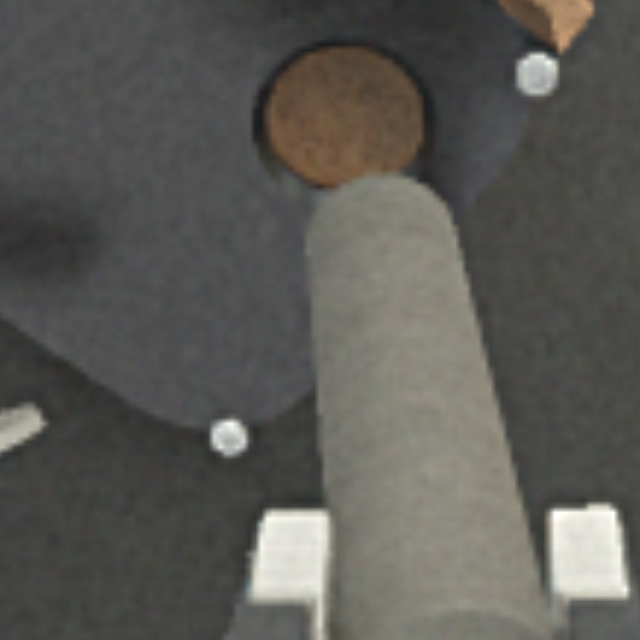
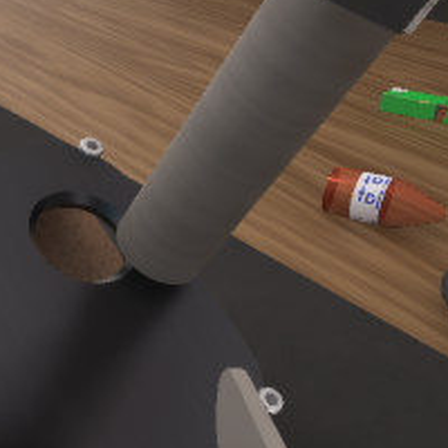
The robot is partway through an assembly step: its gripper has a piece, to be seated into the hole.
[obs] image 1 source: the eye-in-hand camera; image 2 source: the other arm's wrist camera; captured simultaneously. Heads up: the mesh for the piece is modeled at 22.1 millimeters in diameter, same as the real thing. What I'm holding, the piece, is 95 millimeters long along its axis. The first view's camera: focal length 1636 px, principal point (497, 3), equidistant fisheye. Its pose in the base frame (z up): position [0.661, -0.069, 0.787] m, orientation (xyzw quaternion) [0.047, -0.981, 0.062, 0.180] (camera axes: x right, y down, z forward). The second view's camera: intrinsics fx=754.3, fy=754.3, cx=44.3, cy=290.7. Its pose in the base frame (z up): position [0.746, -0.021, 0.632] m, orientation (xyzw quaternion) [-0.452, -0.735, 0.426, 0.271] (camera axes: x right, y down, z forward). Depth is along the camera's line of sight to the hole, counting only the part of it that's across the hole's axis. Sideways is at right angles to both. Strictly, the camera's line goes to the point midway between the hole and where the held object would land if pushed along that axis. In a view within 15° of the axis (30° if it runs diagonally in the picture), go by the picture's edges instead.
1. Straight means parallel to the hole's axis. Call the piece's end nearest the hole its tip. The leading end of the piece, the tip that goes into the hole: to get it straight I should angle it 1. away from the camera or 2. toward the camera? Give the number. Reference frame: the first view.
1

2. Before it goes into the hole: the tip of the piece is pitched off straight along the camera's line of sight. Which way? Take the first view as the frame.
Toward the lens

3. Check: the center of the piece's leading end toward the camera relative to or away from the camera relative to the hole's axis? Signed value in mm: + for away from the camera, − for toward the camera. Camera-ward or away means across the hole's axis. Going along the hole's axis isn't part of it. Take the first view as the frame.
16.7
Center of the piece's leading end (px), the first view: (380, 241)
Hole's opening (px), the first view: (344, 126)
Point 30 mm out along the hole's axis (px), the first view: (337, 216)
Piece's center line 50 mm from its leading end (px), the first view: (411, 438)
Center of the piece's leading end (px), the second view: (158, 247)
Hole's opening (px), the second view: (84, 235)
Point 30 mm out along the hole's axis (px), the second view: (133, 146)
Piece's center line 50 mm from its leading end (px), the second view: (282, 79)
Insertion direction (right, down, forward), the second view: [-0.30, 0.55, 0.78]
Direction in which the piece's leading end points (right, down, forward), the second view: [-0.36, 0.59, 0.73]
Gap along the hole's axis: 2.9 mm
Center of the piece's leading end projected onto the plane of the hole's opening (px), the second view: (153, 254)
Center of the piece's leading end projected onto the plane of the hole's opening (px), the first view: (380, 232)

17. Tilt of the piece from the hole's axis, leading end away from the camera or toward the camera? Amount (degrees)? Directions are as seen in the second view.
Toward, 5°

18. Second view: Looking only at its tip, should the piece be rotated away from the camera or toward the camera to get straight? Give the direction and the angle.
Away from the camera, 5°
